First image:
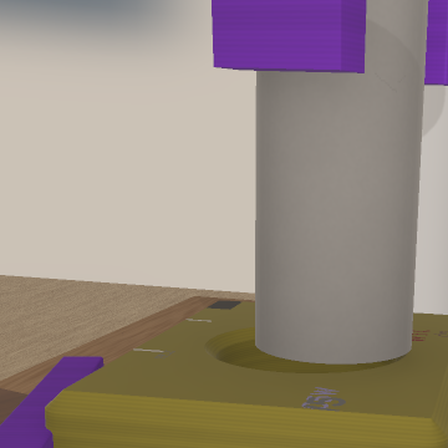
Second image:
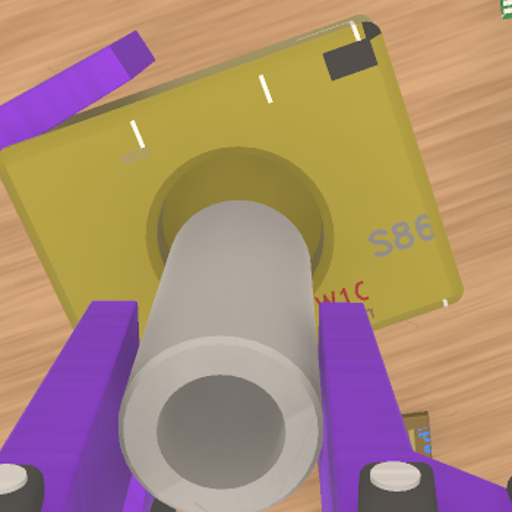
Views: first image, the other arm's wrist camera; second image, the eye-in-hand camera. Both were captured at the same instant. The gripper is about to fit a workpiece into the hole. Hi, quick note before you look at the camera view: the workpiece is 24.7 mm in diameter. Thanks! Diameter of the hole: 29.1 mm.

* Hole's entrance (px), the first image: (307,346)
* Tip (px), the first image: (333,343)
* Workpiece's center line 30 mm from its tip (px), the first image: (339,149)
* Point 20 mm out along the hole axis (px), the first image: (309,221)
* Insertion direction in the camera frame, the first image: [-0.04, 0.97, 0.24]
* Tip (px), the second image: (240,268)
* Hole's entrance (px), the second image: (240,239)
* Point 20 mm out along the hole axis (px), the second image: (236,275)
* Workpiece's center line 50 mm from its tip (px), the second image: (226,390)
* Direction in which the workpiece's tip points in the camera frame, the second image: [-0.09, -0.36, 0.93]
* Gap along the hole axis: 1 mm
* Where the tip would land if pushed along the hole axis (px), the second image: (240,266)
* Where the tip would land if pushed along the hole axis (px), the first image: (333,350)
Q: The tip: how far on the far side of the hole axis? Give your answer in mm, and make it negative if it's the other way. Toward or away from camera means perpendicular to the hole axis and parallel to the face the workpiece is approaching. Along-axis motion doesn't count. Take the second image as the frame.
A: 5
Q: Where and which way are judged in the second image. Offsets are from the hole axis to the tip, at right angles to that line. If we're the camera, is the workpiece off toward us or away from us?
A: away from us
